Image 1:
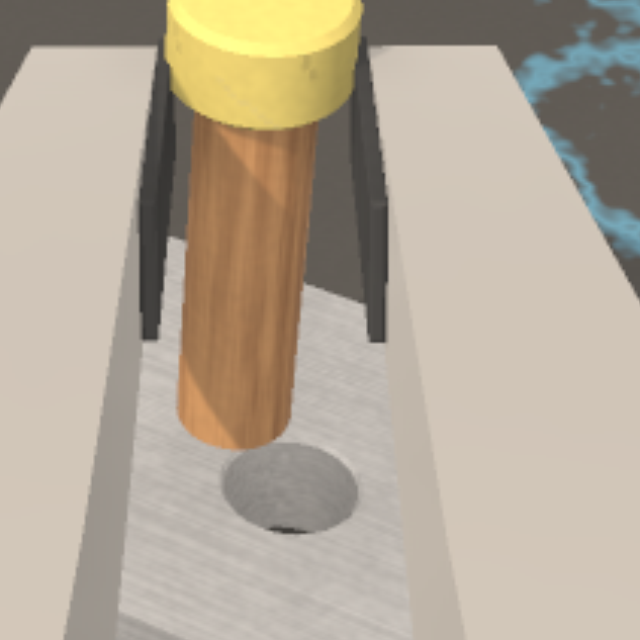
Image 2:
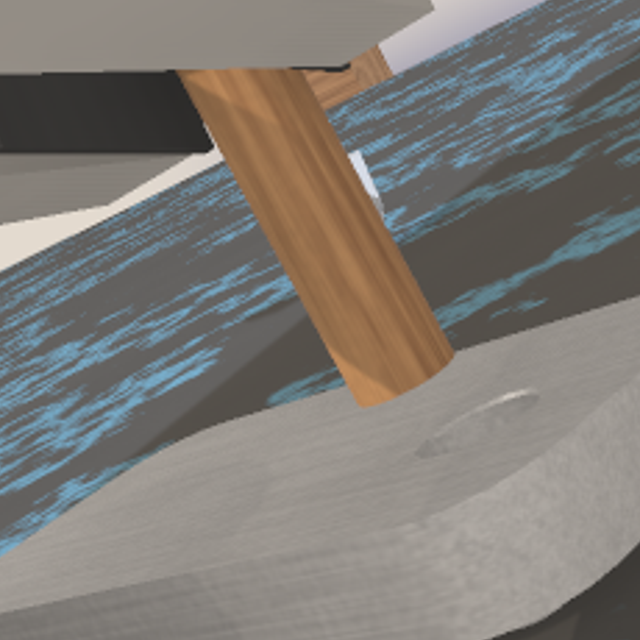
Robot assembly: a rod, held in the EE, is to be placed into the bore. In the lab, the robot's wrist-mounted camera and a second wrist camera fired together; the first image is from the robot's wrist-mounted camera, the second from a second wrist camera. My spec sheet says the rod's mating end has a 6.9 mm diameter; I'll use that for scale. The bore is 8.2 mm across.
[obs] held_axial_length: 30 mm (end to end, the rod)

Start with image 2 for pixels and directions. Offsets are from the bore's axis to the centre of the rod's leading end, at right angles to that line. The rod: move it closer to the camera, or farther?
Closer
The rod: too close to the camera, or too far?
Too far
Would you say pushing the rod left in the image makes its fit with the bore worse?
Yes
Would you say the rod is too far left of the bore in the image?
Yes
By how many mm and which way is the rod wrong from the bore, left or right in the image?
3 mm left
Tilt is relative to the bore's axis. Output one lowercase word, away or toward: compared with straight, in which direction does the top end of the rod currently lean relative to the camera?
toward
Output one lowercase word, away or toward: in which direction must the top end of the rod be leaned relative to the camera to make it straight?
away
